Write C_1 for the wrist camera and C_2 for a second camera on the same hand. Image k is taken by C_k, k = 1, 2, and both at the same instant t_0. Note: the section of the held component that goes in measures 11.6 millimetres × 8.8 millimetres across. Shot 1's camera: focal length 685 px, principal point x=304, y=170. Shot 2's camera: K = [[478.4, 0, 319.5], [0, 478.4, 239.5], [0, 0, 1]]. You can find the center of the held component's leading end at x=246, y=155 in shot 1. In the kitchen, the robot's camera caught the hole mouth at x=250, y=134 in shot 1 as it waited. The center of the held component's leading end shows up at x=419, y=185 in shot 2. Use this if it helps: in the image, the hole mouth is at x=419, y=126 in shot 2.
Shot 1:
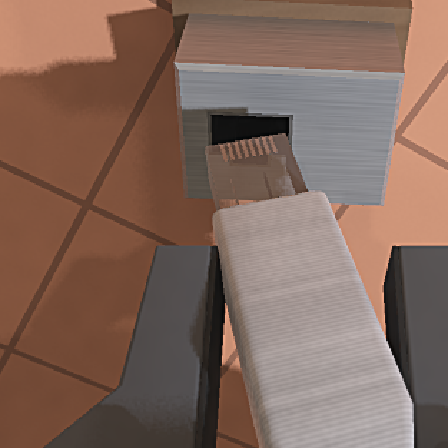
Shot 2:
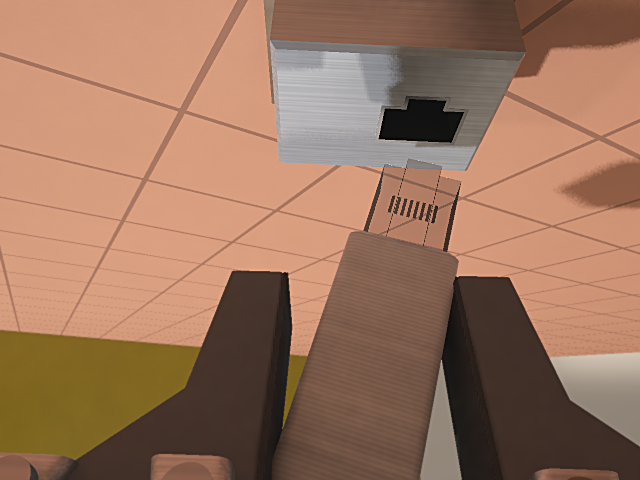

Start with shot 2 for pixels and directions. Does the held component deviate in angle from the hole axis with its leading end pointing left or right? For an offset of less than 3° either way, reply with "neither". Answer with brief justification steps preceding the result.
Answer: Leading end at x=419, y=185
30 mm back along its center line: x=372, y=365
If it were straight, that would be at x=434, y=381
The difference has a component of 59.1 px left
At about 8.13 px/mm, that's 59.1 / 8.13 = 7.3 mm
Its rear end leans asin(7.3 / 30) = 14° that way, so its leading end points right
Answer: Right
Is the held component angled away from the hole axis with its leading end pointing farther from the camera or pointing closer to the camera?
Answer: Farther
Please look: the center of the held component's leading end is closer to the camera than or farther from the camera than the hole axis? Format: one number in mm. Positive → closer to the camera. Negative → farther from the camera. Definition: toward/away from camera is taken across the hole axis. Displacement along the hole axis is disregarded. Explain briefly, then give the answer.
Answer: Shot 2: leading end at x=419, y=185, hole at x=419, y=126
Shot 1: leading end at x=246, y=155, hole at x=250, y=134
Let g be the gap along the axis, d the offset away from shot 2's camera, and s the offset to the right in shot 2
s ≈ -0.8 mm
In shot 2 it looks 8.9 mm out along the axis: 0.75 g + 0.66 d = 8.9
In shot 1 it looks 3.1 mm out along the axis: 0.58 g - 0.77 d + 0.28 s = 3.1
Solving: g = 9.4 mm, d = 2.8 mm
Answer: -2.8
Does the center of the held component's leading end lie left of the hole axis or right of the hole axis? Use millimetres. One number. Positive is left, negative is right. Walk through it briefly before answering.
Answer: Leading end at x=419, y=185, hole at x=419, y=126
Gap along the axis ≈ 9.4 mm
Pushed straight in, it lands at x=415, y=138
Its miss has a component of 5.0 px left
Scale that way ≈ 6.31 px/mm
Offset = 5.0 / 6.31 = 0.8 mm
Answer: 0.8
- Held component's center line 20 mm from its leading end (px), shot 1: x=279, y=259
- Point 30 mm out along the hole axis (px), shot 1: x=234, y=274
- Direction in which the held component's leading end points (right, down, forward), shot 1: [-0.27, -0.66, 0.70]
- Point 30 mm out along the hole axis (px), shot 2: x=434, y=303
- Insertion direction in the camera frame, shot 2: [0.03, -0.88, 0.47]
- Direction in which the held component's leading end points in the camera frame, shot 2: [0.30, -0.80, 0.53]
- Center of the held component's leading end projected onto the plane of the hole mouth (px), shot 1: x=250, y=119
